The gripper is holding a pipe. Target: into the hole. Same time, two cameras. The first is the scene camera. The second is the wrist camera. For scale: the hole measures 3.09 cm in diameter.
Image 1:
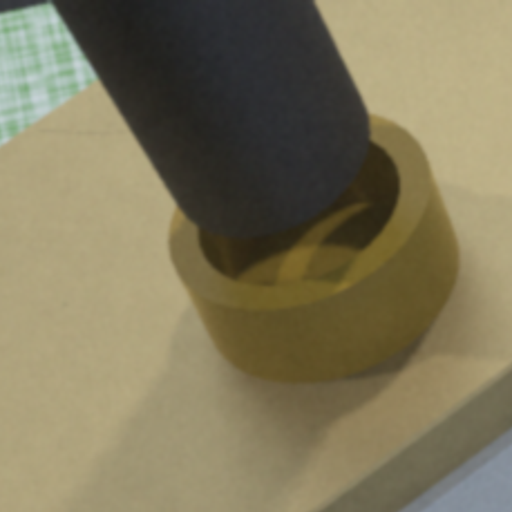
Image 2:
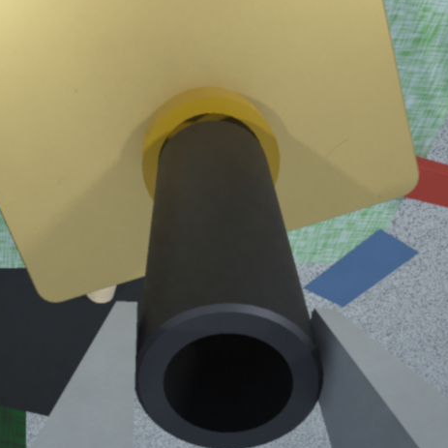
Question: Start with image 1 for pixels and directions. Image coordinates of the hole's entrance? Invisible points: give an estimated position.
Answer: (298, 207)

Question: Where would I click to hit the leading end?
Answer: (269, 151)

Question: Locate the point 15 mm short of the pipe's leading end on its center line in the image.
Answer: (230, 81)

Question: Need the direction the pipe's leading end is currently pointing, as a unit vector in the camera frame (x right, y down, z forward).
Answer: [0.28, 0.48, 0.83]

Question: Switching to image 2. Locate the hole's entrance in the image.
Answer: (210, 165)

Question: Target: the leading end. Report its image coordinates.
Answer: (212, 173)

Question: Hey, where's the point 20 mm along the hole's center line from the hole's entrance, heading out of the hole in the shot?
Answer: (217, 187)

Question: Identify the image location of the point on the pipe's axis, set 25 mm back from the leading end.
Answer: (215, 215)

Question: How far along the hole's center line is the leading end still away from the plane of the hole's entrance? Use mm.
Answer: 10.6 mm

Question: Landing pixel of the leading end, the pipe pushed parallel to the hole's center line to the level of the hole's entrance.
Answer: (209, 161)

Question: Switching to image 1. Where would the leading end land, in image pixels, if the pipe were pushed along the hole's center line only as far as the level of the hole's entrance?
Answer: (292, 204)

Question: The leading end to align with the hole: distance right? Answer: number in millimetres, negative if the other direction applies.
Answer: 0.5

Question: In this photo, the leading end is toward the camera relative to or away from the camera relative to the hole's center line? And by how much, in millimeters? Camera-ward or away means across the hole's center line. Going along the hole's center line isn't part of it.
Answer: away, 1.1 mm

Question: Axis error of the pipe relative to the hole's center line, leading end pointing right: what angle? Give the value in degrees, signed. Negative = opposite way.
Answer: 4

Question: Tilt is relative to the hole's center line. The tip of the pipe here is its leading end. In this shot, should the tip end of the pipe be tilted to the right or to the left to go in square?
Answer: It should be tilted to the left.

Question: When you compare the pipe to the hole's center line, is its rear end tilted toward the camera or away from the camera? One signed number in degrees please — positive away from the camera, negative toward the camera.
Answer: -6

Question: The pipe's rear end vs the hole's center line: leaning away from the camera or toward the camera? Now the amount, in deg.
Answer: toward, 6 deg

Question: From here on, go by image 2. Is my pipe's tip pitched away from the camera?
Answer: No.
